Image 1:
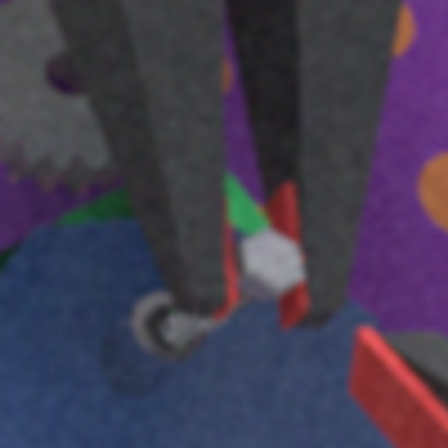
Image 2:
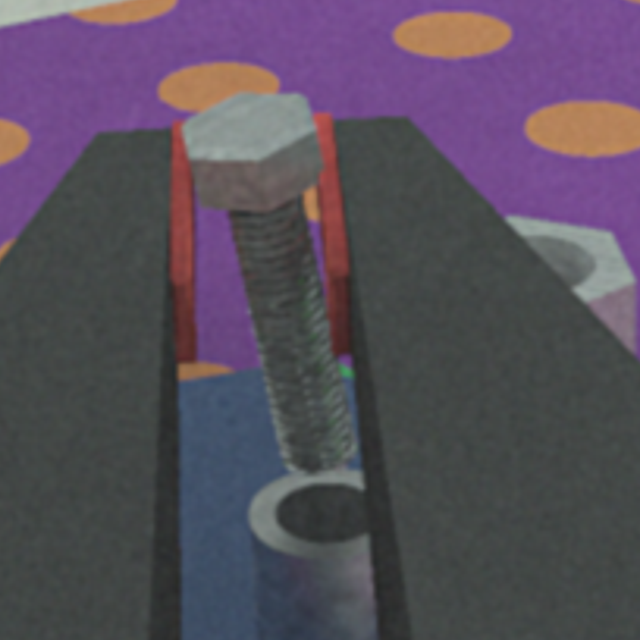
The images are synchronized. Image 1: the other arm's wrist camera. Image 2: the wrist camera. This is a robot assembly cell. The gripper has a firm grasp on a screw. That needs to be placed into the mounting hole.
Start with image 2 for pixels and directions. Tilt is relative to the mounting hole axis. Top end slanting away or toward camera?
toward
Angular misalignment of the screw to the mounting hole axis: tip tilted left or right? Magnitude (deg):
right, 8 deg
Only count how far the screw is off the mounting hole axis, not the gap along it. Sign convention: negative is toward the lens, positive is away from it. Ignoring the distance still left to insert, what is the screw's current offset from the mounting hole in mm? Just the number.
1.6
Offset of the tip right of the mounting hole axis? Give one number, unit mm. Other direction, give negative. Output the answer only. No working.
-0.3
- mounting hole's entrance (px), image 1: (168, 326)
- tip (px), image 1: (178, 331)
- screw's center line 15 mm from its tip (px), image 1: (251, 276)
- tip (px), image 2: (320, 455)
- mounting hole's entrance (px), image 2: (327, 512)
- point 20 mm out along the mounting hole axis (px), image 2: (311, 157)
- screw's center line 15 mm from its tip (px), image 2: (264, 202)
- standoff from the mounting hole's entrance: 2.4 mm
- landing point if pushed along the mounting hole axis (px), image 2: (322, 495)
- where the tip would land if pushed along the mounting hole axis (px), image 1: (171, 339)
